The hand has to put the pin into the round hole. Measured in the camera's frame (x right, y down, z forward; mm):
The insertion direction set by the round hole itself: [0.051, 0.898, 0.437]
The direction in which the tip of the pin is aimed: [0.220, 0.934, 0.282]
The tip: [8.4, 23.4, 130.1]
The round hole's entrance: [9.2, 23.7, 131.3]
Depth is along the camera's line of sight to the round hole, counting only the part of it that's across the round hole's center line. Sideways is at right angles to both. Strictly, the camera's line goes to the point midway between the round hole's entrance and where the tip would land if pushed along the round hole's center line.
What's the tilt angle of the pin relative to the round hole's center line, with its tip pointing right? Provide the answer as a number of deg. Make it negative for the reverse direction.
+10
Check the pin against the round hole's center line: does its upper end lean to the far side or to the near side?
far side
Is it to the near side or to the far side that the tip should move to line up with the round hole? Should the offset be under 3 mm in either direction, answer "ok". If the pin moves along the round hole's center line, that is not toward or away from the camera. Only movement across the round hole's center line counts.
ok
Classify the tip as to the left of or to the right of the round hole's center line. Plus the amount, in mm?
left, 0.7 mm
